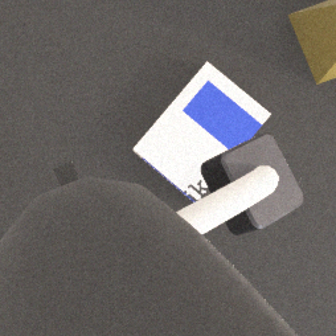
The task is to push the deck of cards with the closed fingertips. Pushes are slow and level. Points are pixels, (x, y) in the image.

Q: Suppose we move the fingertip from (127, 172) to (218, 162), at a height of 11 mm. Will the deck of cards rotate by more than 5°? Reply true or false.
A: true
